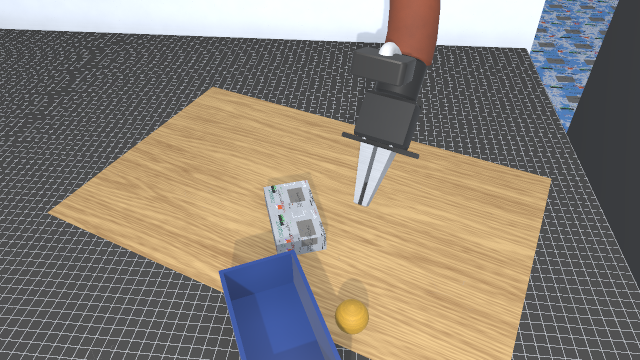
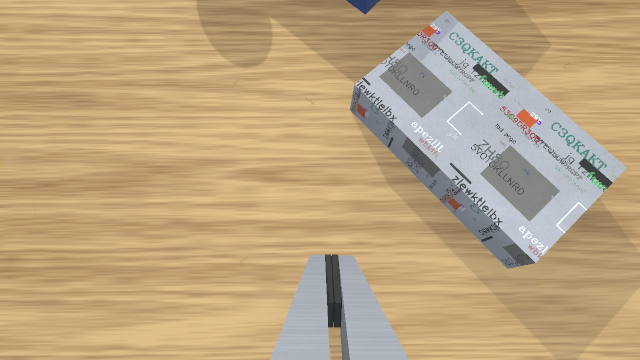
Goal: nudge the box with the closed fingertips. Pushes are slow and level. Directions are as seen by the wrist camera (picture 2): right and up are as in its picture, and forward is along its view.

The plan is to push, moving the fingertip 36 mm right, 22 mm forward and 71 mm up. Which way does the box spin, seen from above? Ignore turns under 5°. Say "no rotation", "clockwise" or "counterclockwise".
clockwise
